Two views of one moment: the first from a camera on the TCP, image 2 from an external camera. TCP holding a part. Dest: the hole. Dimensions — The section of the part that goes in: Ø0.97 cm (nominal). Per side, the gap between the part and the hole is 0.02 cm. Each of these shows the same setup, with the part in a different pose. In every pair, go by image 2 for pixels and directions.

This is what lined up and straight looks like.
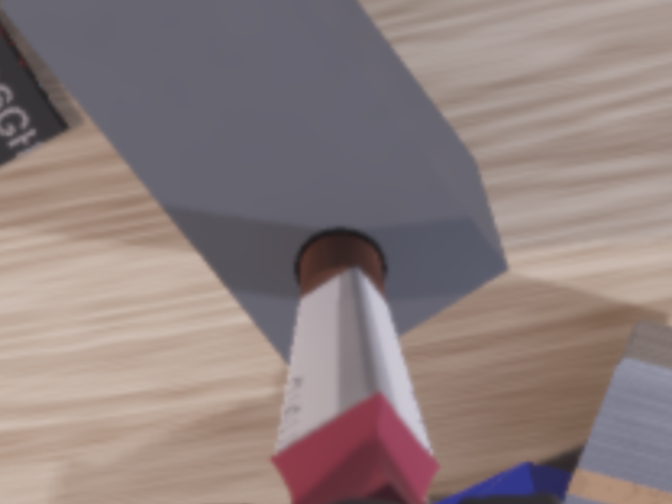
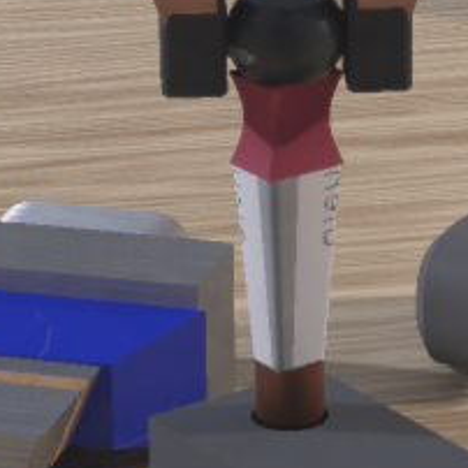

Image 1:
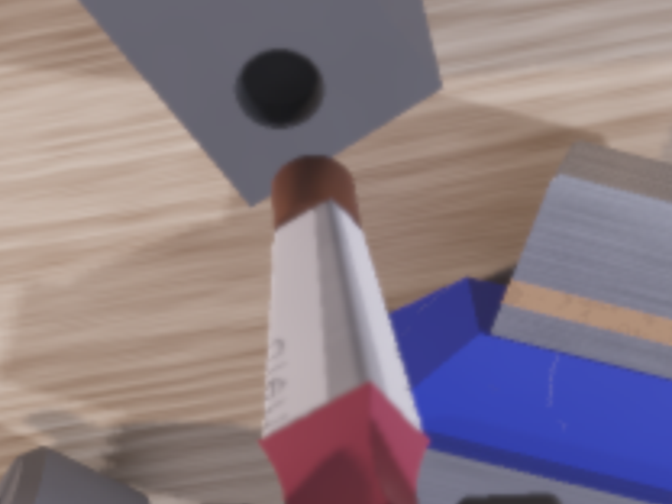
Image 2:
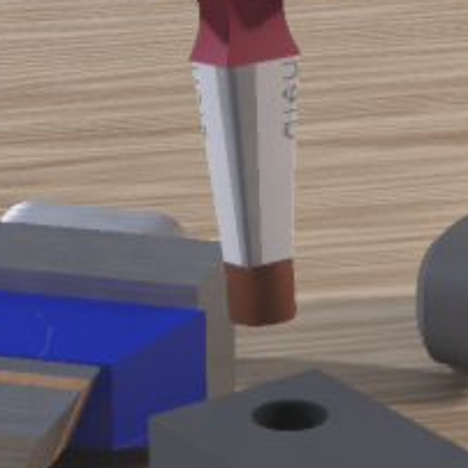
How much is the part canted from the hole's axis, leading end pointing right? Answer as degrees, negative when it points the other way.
3
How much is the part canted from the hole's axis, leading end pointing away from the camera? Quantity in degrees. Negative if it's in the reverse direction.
-8
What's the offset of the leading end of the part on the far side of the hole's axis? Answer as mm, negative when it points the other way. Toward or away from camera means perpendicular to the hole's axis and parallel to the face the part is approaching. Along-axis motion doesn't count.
7
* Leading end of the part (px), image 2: [262, 318]
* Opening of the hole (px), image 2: [289, 415]

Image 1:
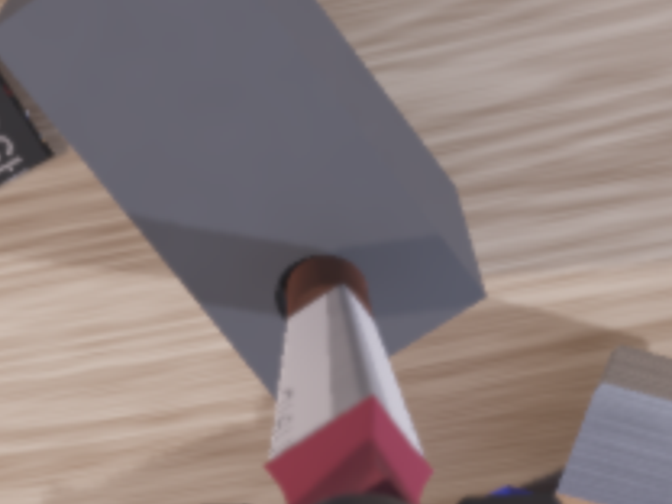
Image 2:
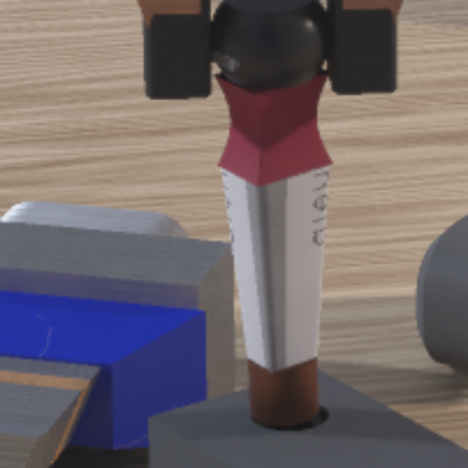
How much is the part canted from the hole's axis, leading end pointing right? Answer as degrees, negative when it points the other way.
1
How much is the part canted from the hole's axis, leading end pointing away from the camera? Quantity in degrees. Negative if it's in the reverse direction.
3
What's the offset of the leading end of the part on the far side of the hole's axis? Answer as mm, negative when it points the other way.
-1
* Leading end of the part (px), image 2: [284, 411]
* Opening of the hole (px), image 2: [289, 415]

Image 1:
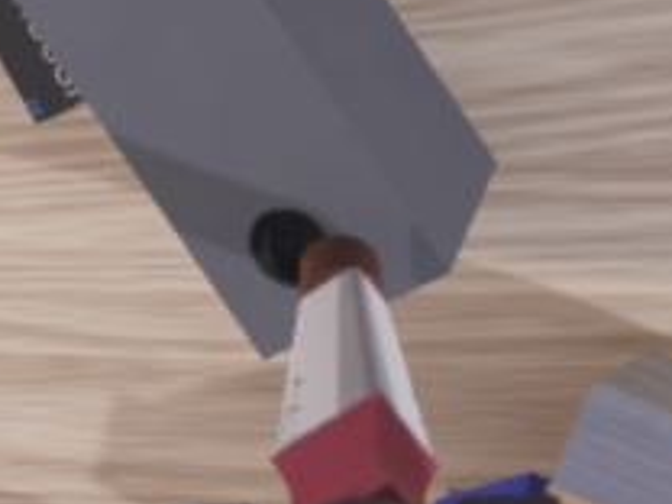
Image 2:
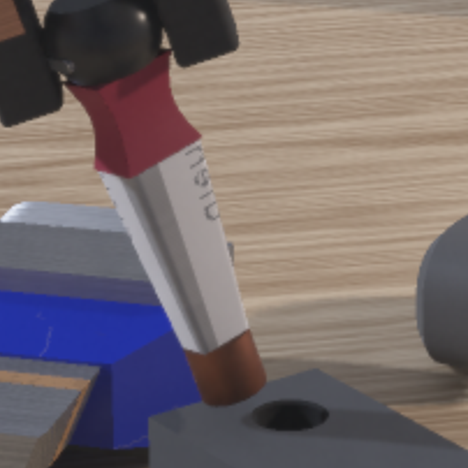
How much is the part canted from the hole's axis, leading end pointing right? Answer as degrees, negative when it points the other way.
18
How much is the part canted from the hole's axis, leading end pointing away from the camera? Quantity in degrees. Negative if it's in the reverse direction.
1
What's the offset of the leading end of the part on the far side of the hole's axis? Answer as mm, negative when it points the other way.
-1
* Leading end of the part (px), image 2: [235, 390]
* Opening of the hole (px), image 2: [289, 415]

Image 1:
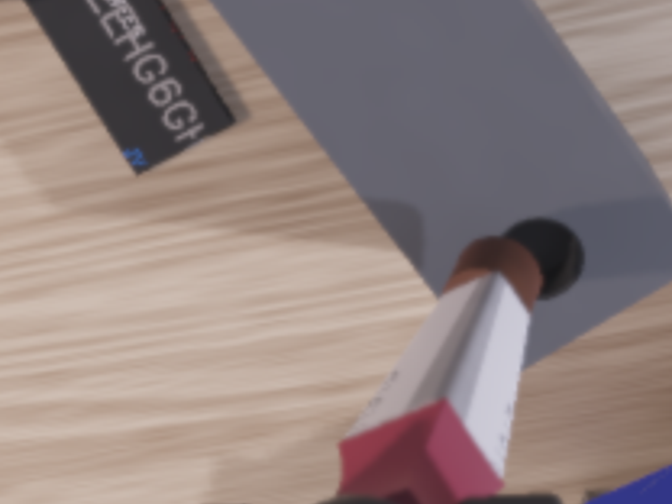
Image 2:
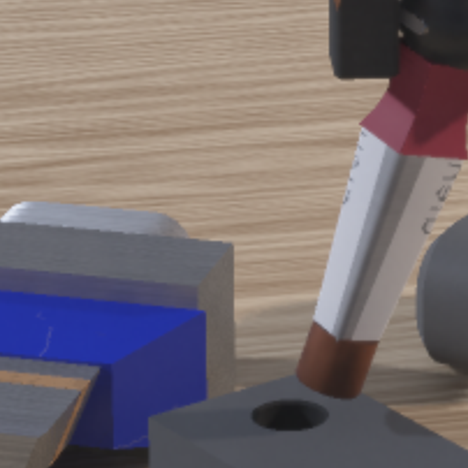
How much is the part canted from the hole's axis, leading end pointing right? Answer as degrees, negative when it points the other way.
-19
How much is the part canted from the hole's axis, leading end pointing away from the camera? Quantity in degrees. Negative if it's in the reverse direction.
-2
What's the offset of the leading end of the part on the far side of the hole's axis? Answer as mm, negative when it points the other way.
-1
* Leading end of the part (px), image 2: [327, 383]
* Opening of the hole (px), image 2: [289, 415]

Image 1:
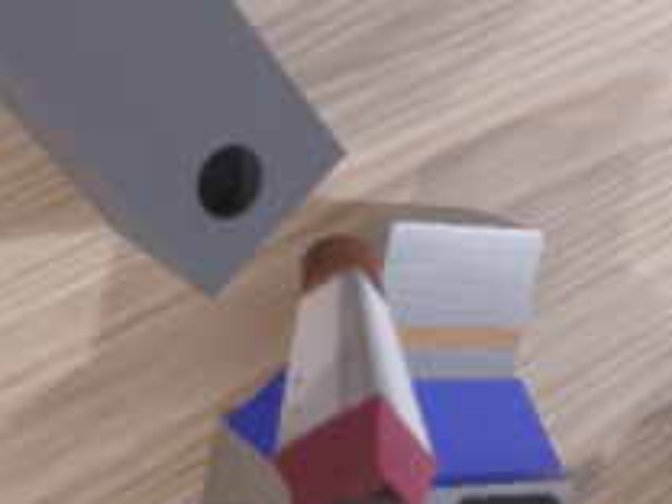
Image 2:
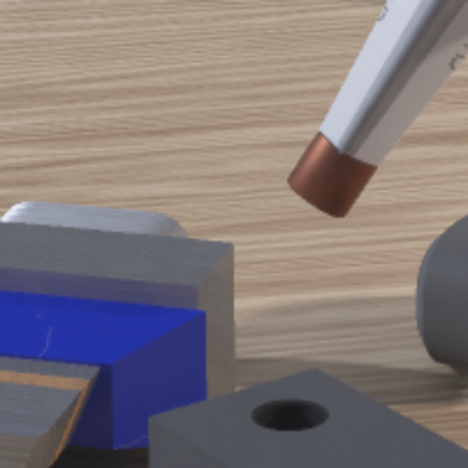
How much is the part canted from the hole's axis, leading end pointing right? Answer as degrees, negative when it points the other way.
-33
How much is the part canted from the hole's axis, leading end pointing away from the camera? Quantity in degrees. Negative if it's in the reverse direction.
-5
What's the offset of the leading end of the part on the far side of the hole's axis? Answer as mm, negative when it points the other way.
0
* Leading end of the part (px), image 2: [315, 198]
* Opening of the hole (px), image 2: [289, 415]
